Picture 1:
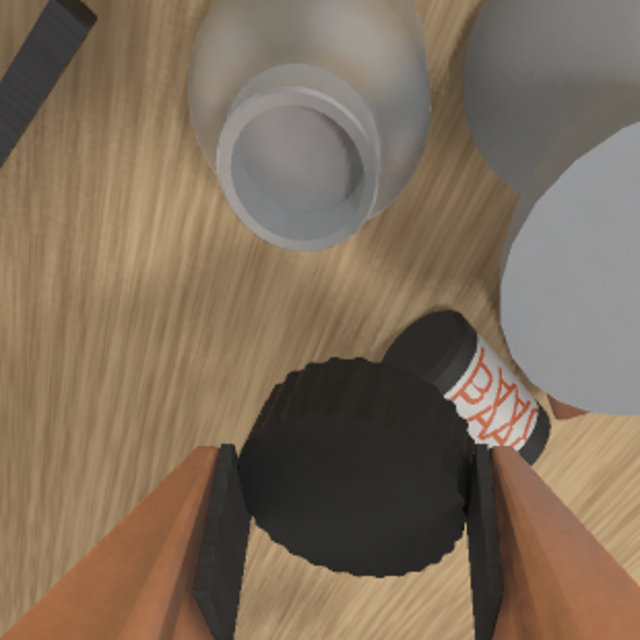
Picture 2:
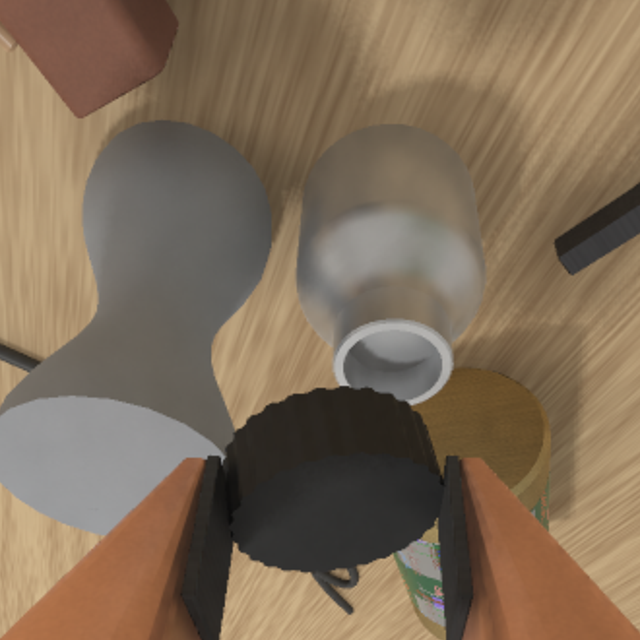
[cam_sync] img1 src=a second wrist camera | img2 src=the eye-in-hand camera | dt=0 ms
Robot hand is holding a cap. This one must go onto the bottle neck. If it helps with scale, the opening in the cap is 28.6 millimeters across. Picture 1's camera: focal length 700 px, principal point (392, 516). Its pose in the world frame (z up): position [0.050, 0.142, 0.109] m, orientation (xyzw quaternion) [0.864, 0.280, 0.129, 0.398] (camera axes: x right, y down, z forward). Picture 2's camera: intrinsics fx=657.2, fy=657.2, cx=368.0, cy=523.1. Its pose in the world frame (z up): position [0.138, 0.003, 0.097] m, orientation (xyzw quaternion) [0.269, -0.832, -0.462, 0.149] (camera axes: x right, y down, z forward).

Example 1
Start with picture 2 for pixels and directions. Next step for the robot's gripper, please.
Tilt the cap's rear end 11° to the left, pivoting on its leading end. Move the cap 1.25 cm to the right and 2.27 cm away from the viewer. Then guide it straight on.
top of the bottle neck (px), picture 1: (298, 177)
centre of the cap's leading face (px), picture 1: (367, 448)
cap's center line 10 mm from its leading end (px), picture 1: (352, 494)
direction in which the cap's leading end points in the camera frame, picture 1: [0.19, -0.73, 0.65]
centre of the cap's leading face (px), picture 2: (328, 458)
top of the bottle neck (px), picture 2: (392, 368)
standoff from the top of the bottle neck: 4.37 cm
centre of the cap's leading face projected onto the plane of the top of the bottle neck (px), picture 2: (335, 286)
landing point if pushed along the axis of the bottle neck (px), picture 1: (372, 295)
